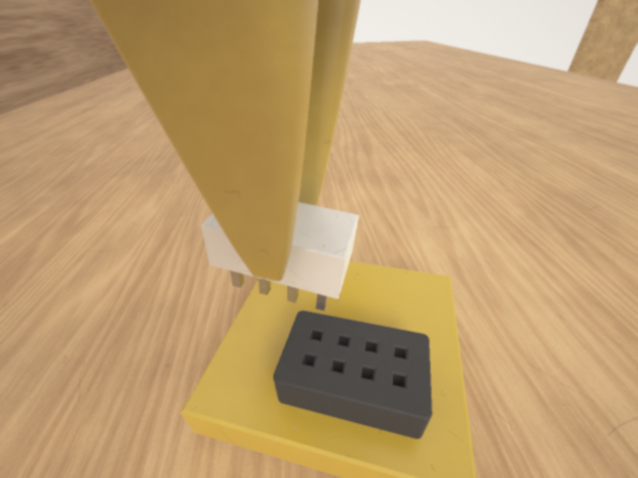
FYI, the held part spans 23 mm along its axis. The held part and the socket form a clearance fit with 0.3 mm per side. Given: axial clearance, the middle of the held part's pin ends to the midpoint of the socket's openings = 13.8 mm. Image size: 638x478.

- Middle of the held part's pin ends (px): (284, 284)
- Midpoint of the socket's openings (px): (354, 355)
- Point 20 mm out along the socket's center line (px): (359, 307)
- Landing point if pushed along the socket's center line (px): (288, 315)

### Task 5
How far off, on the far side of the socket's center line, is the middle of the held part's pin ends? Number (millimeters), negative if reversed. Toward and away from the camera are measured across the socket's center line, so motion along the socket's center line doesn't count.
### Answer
14.4

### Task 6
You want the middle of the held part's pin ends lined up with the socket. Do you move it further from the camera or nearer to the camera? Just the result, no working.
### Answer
Nearer

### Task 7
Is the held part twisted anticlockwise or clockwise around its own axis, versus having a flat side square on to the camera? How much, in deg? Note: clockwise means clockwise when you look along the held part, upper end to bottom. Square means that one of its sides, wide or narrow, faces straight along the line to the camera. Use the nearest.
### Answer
Clockwise, 21 deg

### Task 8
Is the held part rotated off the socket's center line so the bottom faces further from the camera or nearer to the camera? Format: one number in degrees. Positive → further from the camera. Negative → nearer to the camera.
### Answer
2

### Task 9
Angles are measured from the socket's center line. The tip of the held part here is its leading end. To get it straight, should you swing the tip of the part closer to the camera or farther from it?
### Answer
closer

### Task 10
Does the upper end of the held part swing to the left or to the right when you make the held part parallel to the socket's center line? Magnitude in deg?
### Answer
Left, 5 deg

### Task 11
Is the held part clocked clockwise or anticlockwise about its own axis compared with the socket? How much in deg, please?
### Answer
Clockwise, 1 deg
